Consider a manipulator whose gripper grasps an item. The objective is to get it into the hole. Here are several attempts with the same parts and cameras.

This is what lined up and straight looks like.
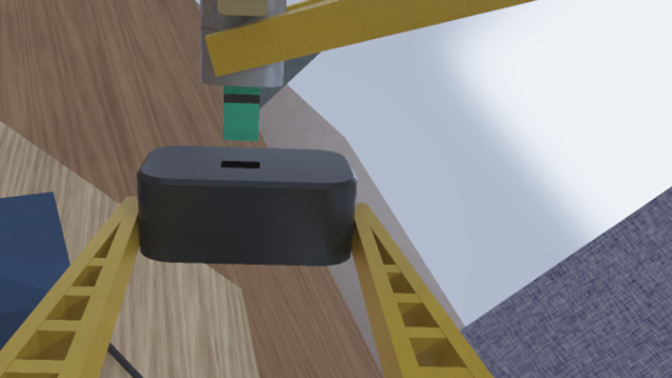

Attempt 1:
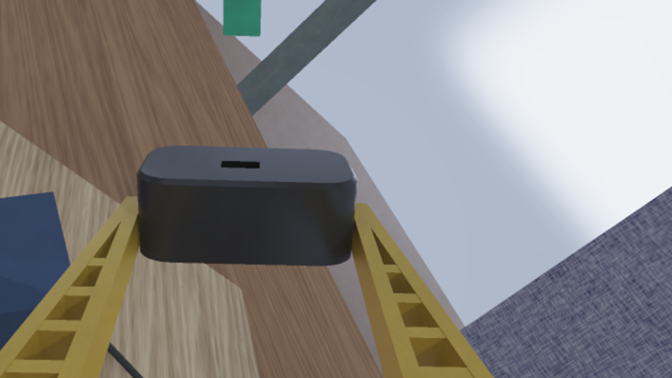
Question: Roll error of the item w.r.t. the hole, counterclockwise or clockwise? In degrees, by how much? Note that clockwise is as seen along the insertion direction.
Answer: 0°
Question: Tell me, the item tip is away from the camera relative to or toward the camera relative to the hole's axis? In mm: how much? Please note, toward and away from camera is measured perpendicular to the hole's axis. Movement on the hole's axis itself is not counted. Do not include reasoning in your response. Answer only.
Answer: 0.0 mm

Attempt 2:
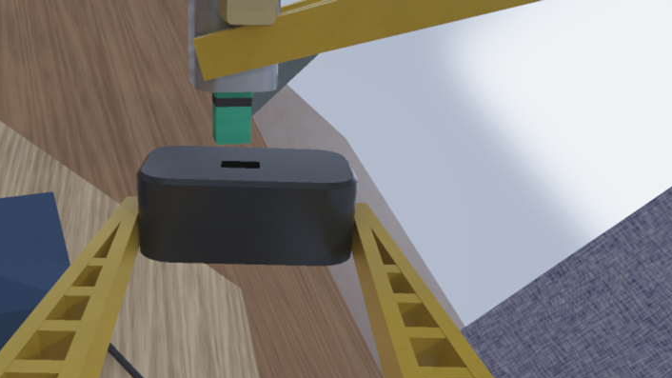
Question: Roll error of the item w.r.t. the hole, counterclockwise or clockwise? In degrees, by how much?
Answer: counterclockwise, 13°
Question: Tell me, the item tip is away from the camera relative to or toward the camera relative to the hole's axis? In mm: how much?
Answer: toward, 1.4 mm

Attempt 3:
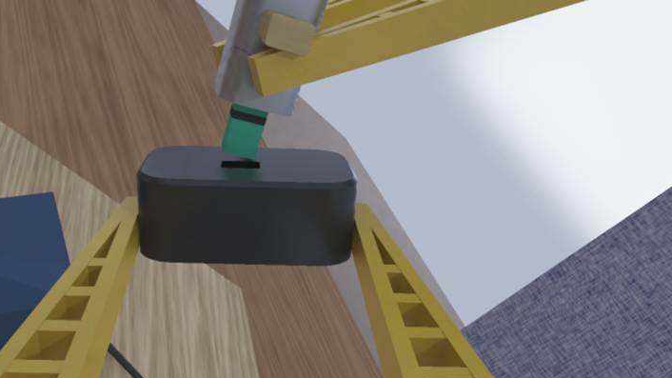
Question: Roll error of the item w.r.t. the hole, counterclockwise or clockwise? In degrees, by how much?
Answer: counterclockwise, 9°
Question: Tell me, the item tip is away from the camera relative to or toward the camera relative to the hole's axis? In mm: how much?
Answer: away, 5.1 mm

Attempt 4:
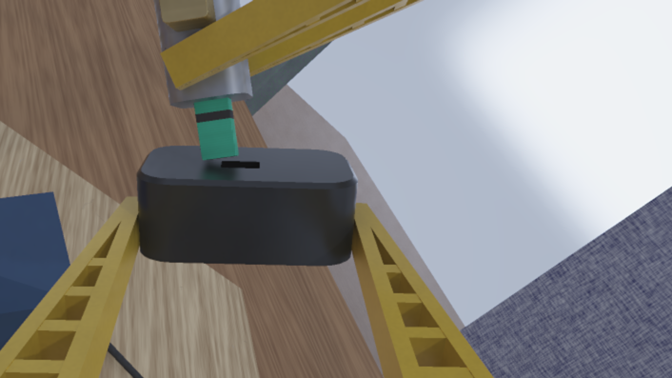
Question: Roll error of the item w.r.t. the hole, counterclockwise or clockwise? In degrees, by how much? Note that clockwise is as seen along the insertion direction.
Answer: clockwise, 6°

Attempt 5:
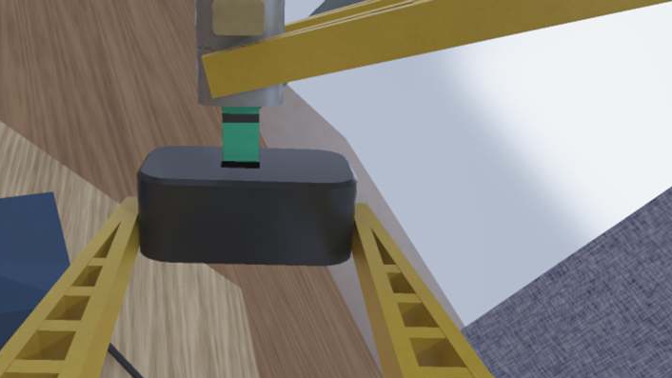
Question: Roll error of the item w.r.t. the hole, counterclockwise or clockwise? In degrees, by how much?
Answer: 0°
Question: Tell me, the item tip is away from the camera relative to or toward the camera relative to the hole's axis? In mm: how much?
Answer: toward, 5.4 mm

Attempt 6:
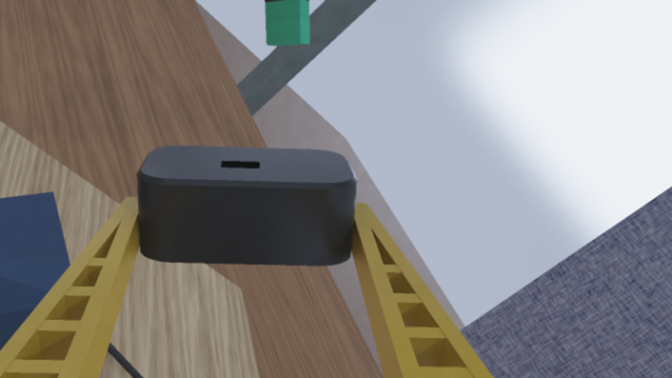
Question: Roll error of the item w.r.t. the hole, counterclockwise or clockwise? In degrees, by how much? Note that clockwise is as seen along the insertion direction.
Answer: clockwise, 27°
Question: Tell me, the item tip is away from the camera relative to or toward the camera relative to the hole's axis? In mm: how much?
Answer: toward, 4.2 mm

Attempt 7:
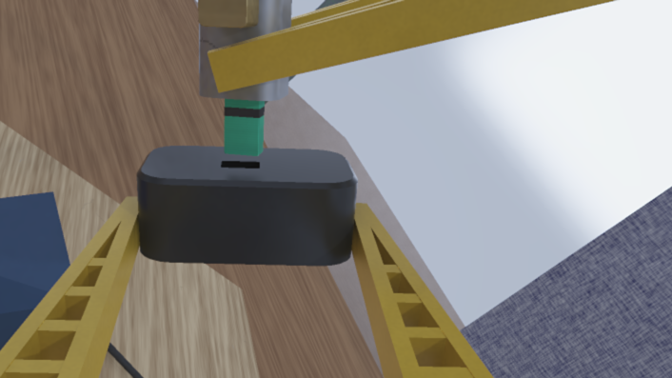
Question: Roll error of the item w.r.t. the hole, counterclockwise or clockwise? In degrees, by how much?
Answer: clockwise, 14°
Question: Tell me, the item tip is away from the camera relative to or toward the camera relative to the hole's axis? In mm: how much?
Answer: toward, 2.2 mm
